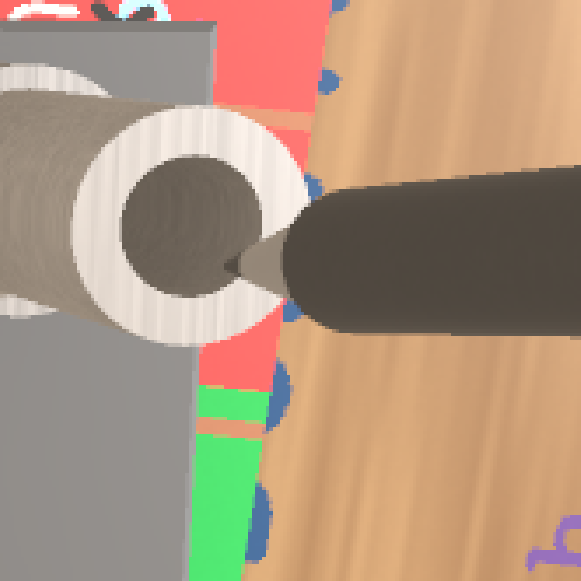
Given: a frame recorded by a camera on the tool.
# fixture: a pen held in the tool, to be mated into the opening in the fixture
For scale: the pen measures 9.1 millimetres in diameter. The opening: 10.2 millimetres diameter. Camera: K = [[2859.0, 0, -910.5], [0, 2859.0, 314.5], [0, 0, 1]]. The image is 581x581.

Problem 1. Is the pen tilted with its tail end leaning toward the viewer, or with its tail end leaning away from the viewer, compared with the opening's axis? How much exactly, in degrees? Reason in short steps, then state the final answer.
If it were straight, the pen would be seen about 23° from end-on
It's seen about 22° from end-on
Its tail end leans 23 - 22 = 1° toward the viewer, so its leading end points away from the viewer
Final answer: 1° toward

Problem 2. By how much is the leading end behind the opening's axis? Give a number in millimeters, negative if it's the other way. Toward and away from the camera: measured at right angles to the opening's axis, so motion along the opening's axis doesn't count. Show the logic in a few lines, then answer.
Leading end at (230, 266), opening at (191, 226)
Gap along the axis ≈ 6.4 mm
Pushed straight in, it lands at (194, 257)
Its miss has a component of 11.0 px away from the viewer
Scale that way ≈ 13.9 px/mm
Offset = 11.0 / 13.9 = 0.8 mm
Final answer: 0.8

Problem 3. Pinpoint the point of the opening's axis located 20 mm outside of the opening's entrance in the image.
(313, 251)

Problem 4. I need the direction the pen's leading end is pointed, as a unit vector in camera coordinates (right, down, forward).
[0.00, 0.00, 1.00]

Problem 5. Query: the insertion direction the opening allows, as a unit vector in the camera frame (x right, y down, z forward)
[-0.01, -0.11, 0.99]

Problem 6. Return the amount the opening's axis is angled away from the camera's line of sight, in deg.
22

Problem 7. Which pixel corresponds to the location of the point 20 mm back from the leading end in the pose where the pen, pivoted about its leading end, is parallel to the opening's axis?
(360, 297)
